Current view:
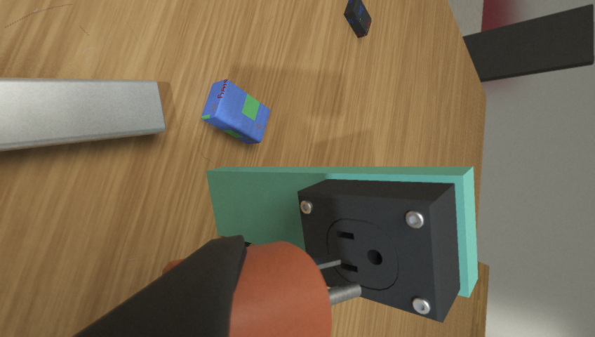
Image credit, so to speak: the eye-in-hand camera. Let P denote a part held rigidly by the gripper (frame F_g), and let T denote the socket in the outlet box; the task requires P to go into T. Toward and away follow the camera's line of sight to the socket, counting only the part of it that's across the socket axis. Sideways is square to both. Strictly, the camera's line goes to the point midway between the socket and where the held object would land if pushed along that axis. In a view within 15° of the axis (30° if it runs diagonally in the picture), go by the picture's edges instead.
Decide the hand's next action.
Swing the part's back end 19° down in the image and 7° towards the camera, pivoting on its tip. Move the part 4 mm up in the image and 4 mm towards the camera. Then slide it straight in.
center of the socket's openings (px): (359, 254)
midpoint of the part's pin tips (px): (345, 282)
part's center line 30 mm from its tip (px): (264, 305)
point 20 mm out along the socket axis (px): (327, 280)
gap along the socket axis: 10 mm
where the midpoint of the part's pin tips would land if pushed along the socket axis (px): (360, 268)
